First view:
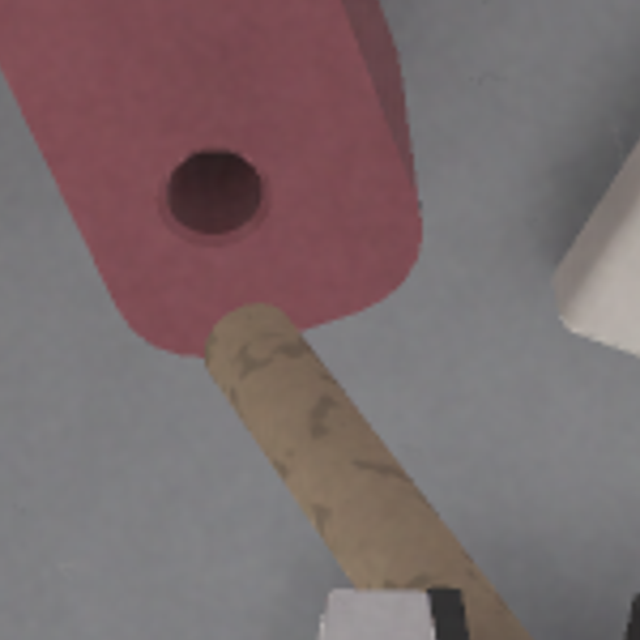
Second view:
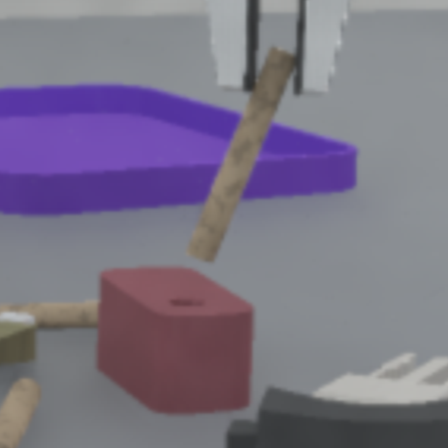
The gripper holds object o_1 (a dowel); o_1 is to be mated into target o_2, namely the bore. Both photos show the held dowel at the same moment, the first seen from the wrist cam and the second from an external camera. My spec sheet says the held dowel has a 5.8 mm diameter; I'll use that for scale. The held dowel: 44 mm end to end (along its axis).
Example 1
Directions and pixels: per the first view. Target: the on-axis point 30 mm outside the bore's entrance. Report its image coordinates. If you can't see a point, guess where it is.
(218, 493)

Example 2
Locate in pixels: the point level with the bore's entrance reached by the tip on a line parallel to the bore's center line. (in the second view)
(197, 307)

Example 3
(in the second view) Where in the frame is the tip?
(199, 257)

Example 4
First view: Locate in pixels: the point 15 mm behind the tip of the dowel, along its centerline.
(342, 476)

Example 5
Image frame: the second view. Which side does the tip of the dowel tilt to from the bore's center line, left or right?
left

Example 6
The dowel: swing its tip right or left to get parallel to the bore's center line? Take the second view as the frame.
right

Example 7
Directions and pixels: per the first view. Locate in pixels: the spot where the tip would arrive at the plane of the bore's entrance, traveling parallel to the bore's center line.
(246, 254)

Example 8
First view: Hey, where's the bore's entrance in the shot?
(214, 197)

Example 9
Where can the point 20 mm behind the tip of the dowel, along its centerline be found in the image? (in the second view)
(238, 164)

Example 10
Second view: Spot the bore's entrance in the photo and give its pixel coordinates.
(187, 302)

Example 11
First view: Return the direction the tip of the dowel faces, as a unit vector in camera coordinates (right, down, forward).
[-0.25, -0.59, 0.77]

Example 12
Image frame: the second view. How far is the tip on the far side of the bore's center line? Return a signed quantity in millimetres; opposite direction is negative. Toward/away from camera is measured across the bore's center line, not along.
-4.3

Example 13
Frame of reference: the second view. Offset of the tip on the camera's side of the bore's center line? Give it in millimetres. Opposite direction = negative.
4.3

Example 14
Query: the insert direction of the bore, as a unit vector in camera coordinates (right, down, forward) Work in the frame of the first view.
[0.07, -0.68, 0.73]

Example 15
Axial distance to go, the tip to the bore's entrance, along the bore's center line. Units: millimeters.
10.2 mm

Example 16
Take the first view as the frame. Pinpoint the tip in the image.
(249, 346)

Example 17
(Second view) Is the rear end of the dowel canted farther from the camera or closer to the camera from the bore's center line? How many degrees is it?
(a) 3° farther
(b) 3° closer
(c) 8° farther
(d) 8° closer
a

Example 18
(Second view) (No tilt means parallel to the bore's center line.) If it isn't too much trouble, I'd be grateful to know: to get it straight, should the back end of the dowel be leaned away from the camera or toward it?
Toward

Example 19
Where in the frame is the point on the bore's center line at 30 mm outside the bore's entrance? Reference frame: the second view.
(193, 155)
